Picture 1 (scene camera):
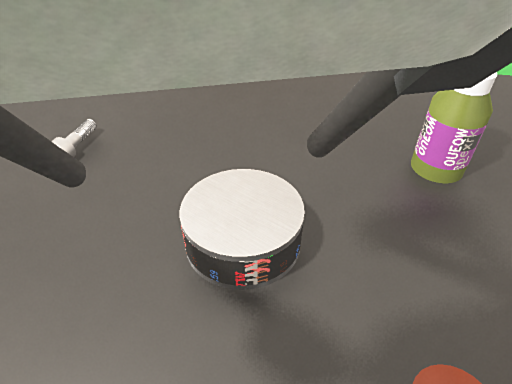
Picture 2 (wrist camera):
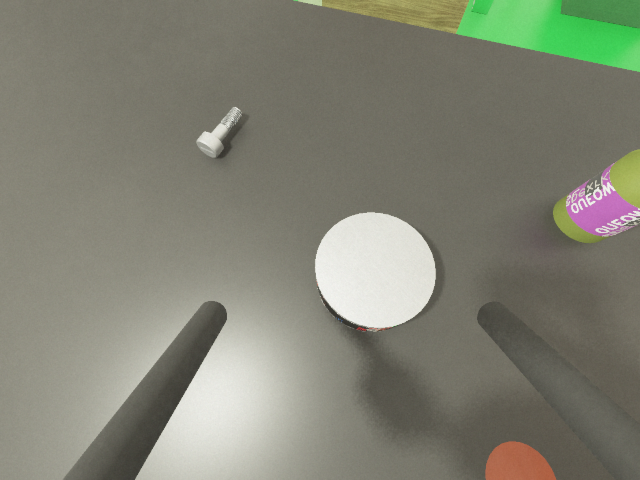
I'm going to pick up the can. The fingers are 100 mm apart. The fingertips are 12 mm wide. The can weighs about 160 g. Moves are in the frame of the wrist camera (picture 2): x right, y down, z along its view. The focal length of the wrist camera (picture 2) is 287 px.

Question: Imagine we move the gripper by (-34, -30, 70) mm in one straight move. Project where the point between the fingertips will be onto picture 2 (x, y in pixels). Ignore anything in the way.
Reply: (286, 239)

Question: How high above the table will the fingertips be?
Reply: 60 mm

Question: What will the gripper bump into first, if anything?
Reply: Nothing

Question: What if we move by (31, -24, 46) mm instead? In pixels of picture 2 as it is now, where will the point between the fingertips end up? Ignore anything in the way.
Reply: (396, 249)

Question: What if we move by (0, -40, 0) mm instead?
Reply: (350, 215)

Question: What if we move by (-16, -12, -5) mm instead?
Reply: (312, 285)
